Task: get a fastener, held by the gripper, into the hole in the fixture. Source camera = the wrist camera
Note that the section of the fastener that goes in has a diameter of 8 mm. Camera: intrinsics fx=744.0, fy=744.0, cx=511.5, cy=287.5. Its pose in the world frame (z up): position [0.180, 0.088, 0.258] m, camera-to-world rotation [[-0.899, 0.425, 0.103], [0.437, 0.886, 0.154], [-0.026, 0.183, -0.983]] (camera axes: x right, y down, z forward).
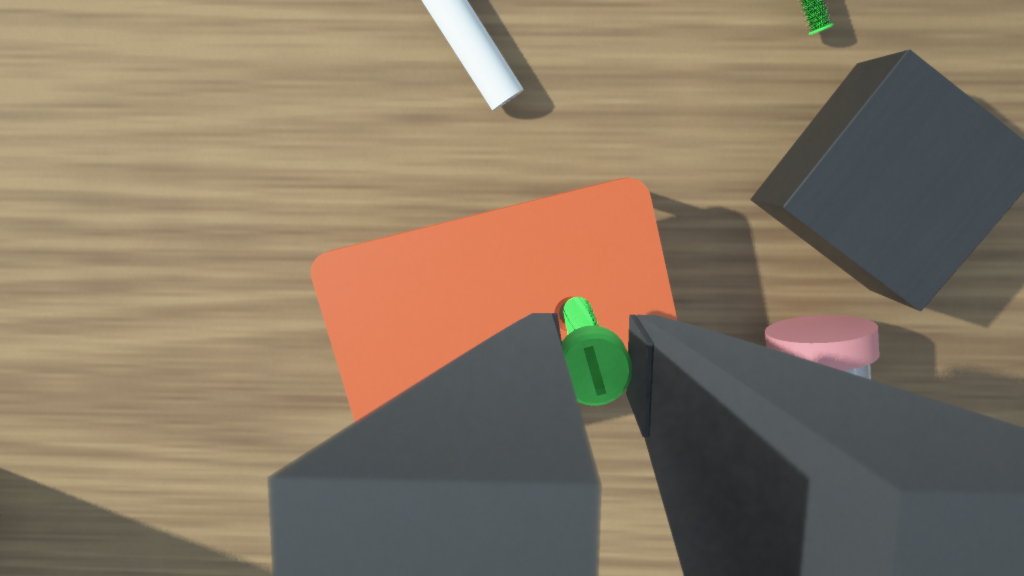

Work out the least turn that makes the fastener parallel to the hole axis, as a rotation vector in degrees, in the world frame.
[0, 0, 0]
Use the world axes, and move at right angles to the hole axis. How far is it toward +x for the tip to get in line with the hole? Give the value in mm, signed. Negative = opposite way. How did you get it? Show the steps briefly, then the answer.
Move to the right ≈ -0.1 mm, along [-0.90, 0.44, 0.00]
Move toward the bottom of the picture ≈ 6.0 mm, along [0.44, 0.90, 0.00]
x: -0.1 × -0.9 + 6.0 × 0.44 = 2.7 mm
So: 2.7
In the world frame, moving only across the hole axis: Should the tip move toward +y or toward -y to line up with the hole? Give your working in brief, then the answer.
Move to the right ≈ -0.1 mm, along [-0.90, 0.44, 0.00]
Move toward the bottom of the picture ≈ 6.0 mm, along [0.44, 0.90, 0.00]
y: -0.1 × 0.44 + 6.0 × 0.9 = 5.4 mm
So: +y
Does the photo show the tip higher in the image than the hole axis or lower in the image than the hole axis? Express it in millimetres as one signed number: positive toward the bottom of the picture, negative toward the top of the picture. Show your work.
Tip at (577, 310), hole at (572, 314)
Gap along the axis ≈ 21.4 mm
Pushed straight in, it lands at (573, 295)
Its miss has a component of 19.2 px toward the top of the picture
Scale that way ≈ 3.2 px/mm
Offset = 19.2 / 3.2 = 6.0 mm
So: -6.0
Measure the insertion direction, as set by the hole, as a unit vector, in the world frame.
[0.00, 0.00, -1.00]
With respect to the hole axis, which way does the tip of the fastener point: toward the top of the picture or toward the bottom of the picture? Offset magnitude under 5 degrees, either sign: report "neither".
neither
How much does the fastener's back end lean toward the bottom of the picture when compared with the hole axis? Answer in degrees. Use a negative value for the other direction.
0
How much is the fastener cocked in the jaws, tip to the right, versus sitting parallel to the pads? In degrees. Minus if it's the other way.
0
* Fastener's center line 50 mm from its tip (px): (592, 361)
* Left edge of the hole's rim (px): (559, 314)
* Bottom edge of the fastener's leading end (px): (577, 323)
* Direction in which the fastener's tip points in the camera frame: [0.02, -0.19, 0.98]
